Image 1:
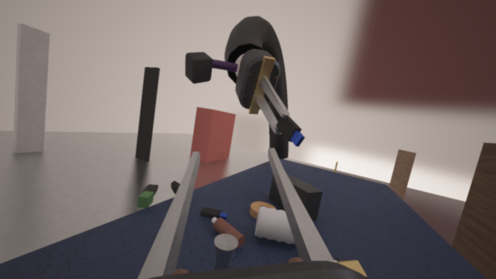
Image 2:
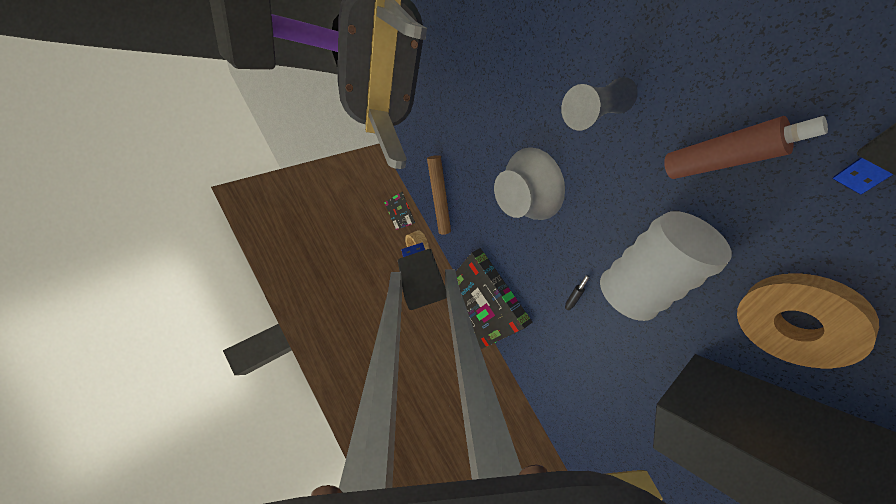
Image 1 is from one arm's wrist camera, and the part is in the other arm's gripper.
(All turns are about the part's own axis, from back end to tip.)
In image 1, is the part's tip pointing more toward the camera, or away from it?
Toward

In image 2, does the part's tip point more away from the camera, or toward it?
Away

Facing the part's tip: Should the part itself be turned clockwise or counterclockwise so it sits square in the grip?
Counterclockwise

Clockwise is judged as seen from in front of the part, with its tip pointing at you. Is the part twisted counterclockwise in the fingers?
No

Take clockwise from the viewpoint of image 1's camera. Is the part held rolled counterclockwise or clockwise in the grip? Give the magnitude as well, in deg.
Clockwise, 13.9 degrees

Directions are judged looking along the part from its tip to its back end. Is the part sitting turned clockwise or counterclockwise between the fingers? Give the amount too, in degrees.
Clockwise, 13.9 degrees
